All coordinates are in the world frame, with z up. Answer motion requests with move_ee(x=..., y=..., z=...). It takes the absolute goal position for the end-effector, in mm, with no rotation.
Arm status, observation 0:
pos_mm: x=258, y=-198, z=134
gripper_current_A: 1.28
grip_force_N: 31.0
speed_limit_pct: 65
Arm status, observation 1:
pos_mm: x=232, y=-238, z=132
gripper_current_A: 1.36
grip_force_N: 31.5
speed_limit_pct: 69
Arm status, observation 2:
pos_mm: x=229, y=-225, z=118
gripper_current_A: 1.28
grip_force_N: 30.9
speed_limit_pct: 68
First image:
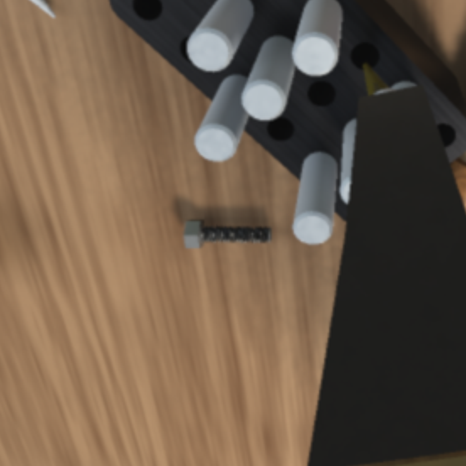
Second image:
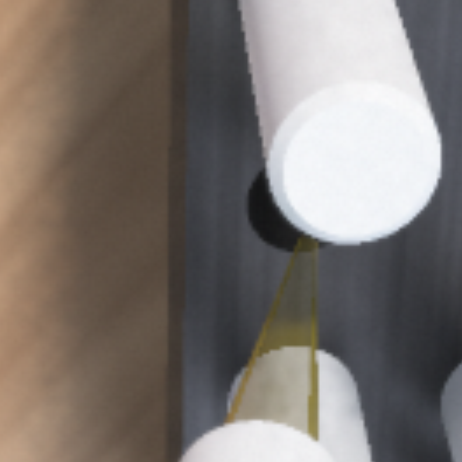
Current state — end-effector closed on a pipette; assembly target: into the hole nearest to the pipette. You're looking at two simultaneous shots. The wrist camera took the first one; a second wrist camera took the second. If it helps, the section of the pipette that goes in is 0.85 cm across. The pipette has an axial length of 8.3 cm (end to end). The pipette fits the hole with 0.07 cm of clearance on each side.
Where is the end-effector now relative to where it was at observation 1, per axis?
x=-3, y=13, z=-14
